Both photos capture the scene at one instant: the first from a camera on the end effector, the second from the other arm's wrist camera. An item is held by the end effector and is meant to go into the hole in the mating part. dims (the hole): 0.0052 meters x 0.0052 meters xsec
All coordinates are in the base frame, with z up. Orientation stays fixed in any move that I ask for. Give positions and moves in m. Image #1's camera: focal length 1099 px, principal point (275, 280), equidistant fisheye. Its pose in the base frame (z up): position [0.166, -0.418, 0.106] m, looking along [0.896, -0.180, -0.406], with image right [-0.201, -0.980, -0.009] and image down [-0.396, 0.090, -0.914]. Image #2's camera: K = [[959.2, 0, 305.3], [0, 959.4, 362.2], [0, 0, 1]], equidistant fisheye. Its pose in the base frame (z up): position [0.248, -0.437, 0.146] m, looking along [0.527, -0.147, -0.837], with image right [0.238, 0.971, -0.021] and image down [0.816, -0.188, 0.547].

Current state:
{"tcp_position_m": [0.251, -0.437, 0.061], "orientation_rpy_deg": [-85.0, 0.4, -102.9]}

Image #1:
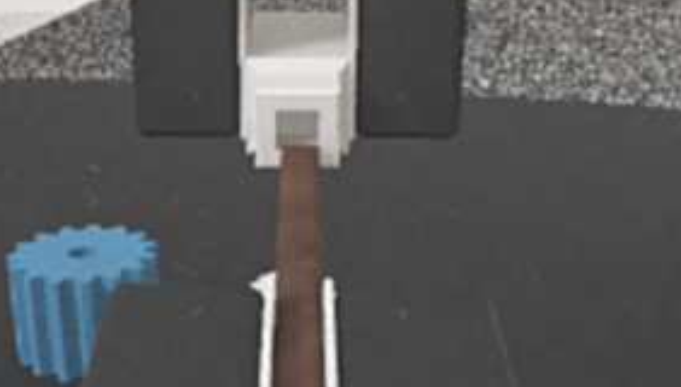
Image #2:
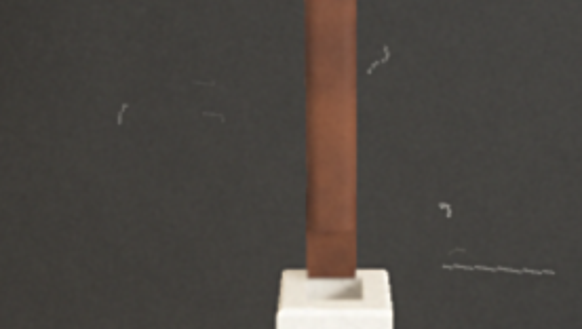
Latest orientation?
[-85.0, 0.4, -102.9]
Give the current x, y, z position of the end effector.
[0.251, -0.437, 0.061]
